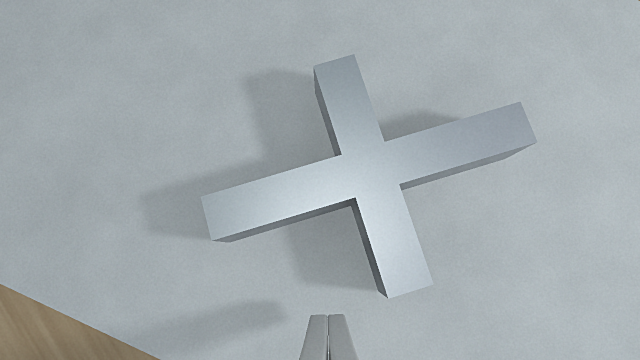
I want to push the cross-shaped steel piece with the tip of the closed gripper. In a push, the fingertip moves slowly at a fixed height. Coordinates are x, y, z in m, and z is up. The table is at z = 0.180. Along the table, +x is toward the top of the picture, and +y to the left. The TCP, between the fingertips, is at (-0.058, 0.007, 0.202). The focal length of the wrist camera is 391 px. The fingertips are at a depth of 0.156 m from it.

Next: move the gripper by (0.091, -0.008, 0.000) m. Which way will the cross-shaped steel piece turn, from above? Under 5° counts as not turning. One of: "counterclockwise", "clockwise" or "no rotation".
clockwise
